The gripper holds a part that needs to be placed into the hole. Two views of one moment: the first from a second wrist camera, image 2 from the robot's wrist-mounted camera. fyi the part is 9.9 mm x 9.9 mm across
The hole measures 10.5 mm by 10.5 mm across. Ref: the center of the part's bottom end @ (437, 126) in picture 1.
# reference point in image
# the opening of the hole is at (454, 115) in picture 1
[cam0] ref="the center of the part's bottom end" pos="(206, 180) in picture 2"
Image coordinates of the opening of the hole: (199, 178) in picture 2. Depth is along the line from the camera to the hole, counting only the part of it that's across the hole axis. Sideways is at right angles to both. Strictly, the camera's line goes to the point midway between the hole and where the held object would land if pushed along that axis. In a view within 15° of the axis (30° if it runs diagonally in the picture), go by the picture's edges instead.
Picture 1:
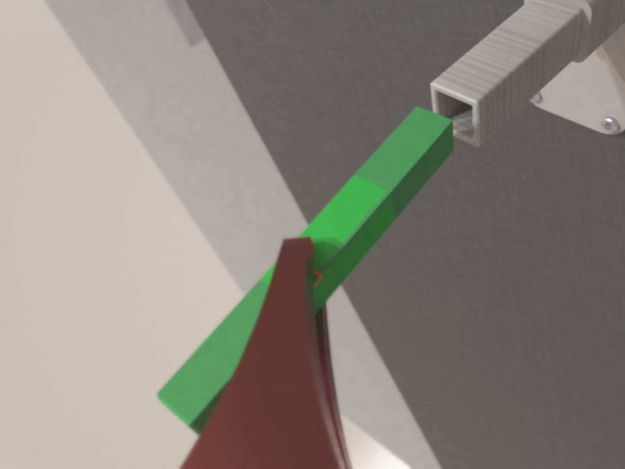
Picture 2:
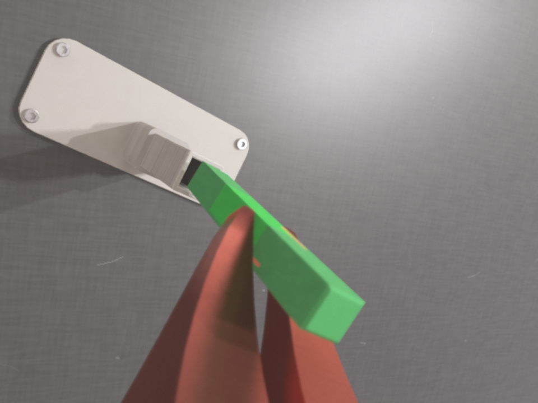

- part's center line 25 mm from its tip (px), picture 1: (374, 197)
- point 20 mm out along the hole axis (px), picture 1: (398, 165)
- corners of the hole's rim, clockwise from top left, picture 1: (435, 91), (471, 106), (472, 140), (438, 124)
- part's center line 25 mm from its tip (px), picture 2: (230, 205)
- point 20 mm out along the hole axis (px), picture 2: (222, 191)
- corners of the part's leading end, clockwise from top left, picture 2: (202, 162), (224, 174), (210, 196), (189, 185)
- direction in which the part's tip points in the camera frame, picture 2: [-0.37, -0.33, 0.87]
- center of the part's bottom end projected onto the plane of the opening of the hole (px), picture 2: (201, 176)
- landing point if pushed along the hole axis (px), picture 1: (451, 113)
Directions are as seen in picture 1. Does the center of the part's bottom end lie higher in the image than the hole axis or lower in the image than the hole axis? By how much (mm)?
0.8 mm higher
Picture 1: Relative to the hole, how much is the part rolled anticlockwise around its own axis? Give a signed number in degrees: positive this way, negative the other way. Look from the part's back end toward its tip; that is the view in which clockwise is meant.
-3
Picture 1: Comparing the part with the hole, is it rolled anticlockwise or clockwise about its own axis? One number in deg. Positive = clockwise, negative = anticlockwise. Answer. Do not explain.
3
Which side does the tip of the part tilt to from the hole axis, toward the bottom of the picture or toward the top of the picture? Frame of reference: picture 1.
up
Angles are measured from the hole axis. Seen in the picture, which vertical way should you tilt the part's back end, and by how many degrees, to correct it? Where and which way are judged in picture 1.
Up, 7°
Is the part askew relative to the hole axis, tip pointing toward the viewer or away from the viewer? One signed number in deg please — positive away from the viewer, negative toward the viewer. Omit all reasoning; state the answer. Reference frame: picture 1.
2
